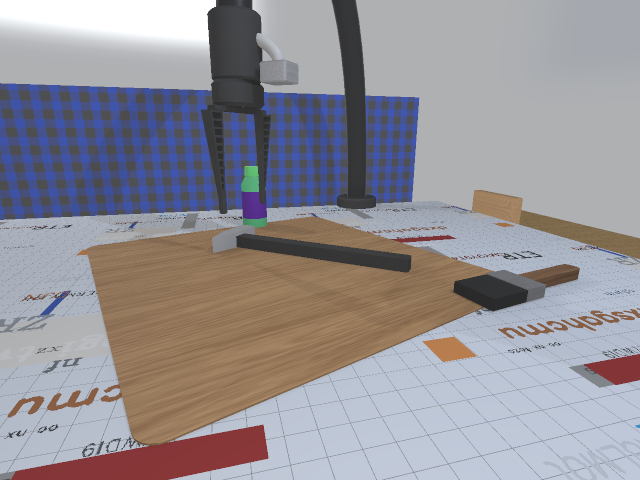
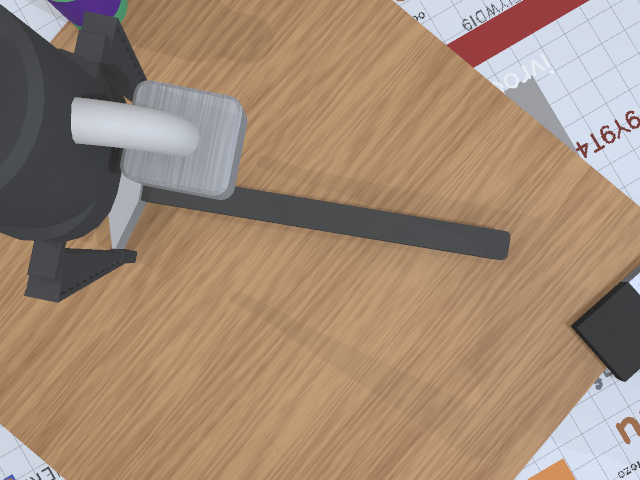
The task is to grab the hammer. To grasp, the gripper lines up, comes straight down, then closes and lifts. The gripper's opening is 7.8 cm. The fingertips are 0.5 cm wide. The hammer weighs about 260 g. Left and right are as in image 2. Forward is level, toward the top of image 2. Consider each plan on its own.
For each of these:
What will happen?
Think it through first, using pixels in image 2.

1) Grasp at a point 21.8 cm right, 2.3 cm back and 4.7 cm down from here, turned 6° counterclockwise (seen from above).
Open fingertips: [488, 286] and [498, 168]
Their height above the table: 0.8 cm
Way in: clear.
The fingers overlap it by 0.7 cm from their tips.
Width at the pads: 1.8 cm
Once gripped, the pads press on it head-on.
Weight: about 260 g
Center of mass: [162, 185], 22.1 cm horizontally from the middle of where it's gripped
That's more twist than the pads can resist.
Answer: It swings in the fingers, since they grip too far from its center of mass.

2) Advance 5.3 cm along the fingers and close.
Open fingertips: [152, 250] and [176, 136]
Their height above the table: 0.3 cm
Way in: clear.
The fingers overlap it by 1.3 cm from their tips.
Width at the pads: 1.8 cm
Once gripped, the pads press on it head-on.
Weight: about 260 g
Center of mass: [162, 185], 0.2 cm horizontally from the middle of where it's gripped
The pads can hold that.
Answer: It's held firmly, and lifts cleanly.

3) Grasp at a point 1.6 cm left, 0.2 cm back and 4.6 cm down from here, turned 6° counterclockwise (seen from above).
Open fingertips: [131, 254] and [142, 136]
Their height above the table: 1.0 cm
Way in: a finger hits the hammer at [143, 133].
Answer: A finger hits the hammer on the way in.
